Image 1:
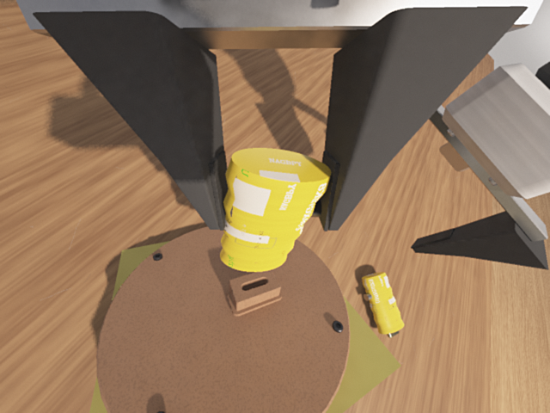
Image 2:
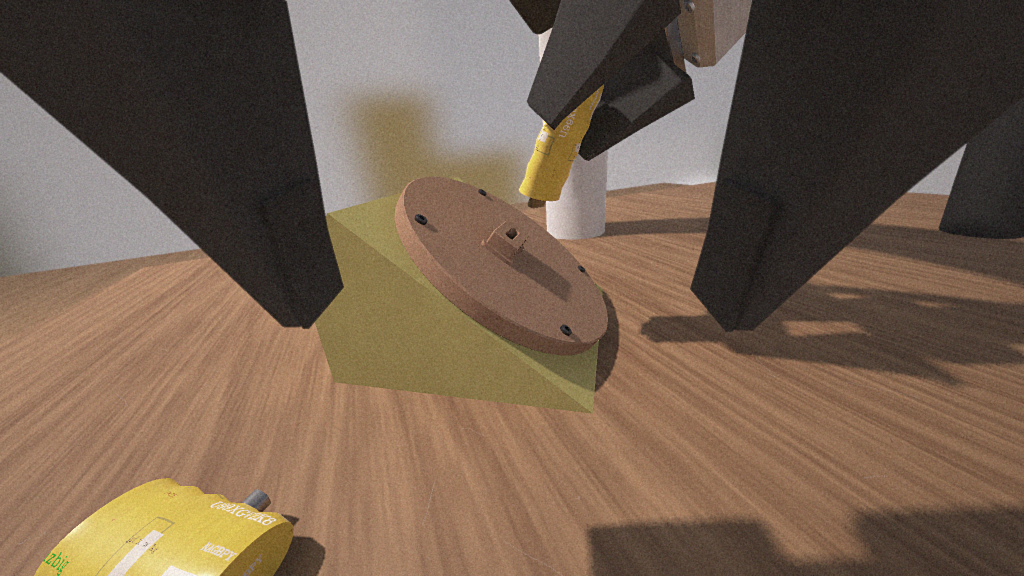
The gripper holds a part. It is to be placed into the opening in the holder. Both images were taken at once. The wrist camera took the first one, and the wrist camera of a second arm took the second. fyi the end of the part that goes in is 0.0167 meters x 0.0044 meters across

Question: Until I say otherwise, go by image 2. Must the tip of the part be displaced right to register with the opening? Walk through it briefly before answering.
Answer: Leading end at [535, 206], opening at [512, 233]
Gap along the axis ≈ 19.9 mm
Pushed straight in, it lands at [515, 233]
Its miss has a component of 2.5 px right
Scale that way ≈ 1.74 px/mm
Offset = 2.5 / 1.74 = 1.4 mm
=> no
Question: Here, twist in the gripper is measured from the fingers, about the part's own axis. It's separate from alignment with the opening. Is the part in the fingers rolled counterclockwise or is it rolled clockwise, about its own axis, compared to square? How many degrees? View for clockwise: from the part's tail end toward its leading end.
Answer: counterclockwise, 9°
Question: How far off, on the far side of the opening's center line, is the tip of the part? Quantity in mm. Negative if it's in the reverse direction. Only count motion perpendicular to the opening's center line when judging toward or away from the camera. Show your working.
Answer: Image 2: leading end at [535, 206], opening at [512, 233]
Image 1: leading end at [252, 261], opening at [255, 283]
Let g be the gap along the axis, d the offset away from image 2's camera, and s the offset to the right in image 2
s ≈ 1.4 mm
In image 2 it looks 19.5 mm out along the axis: 0.94 g + 0.34 d = 19.5
In image 1 it looks -3.0 mm across the axis (right is positive): -0.86 d - 0.51 s = -3.0
Solving: g = 19.8 mm, d = 2.7 mm
=> +2.7
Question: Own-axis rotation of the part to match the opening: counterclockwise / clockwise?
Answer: counterclockwise
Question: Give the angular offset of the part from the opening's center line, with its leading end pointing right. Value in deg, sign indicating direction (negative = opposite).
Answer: +15
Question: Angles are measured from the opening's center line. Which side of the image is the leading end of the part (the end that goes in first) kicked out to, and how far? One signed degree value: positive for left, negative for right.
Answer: -15°
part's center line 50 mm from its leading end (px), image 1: [273, 197]
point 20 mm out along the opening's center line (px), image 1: [257, 261]
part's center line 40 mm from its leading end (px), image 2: [564, 131]
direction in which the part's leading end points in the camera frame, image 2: [-0.32, 0.82, 0.47]
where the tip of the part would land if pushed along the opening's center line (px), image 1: [250, 283]
